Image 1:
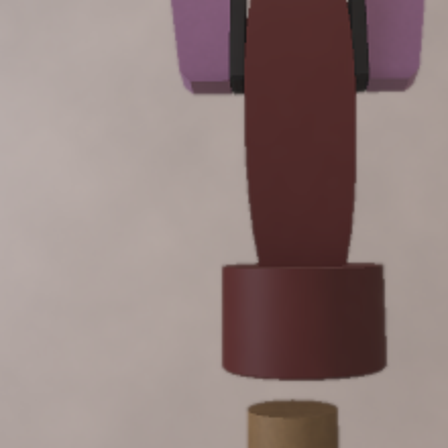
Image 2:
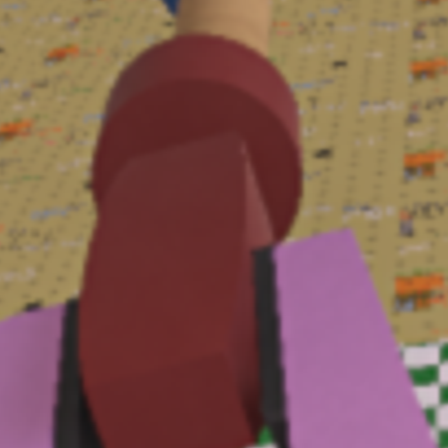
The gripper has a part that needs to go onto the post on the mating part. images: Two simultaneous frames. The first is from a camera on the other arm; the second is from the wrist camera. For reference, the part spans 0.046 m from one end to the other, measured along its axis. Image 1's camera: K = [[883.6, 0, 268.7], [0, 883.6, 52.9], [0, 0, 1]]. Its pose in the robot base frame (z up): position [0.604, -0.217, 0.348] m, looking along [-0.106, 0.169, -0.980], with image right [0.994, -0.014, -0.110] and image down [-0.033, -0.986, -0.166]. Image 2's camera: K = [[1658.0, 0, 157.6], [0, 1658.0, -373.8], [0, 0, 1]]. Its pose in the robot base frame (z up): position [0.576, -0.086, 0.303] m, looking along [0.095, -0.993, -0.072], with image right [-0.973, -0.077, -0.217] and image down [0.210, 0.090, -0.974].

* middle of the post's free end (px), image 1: (292, 408)
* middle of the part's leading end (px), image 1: (304, 367)
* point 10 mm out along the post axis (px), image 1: (290, 313)
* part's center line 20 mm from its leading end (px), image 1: (300, 186)
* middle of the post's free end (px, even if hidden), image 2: (215, 98)
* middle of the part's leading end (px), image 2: (201, 128)
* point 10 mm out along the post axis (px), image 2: (211, 142)
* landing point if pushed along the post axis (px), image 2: (203, 109)
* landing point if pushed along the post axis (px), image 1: (305, 406)
